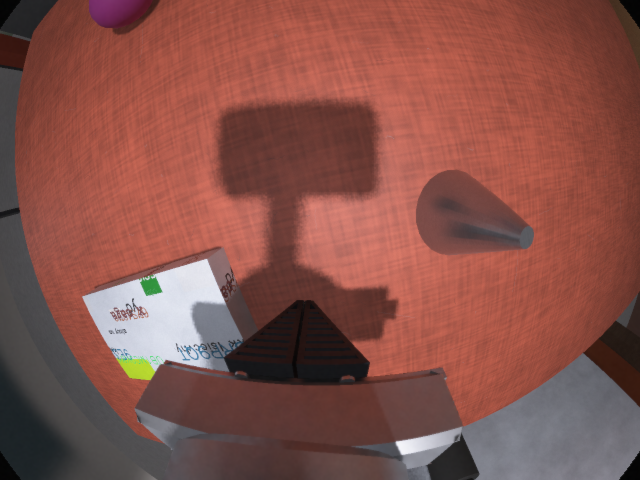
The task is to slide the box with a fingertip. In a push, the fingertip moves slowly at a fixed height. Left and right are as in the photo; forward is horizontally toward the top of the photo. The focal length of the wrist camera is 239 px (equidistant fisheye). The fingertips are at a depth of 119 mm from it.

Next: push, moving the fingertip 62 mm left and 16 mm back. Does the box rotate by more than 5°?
No
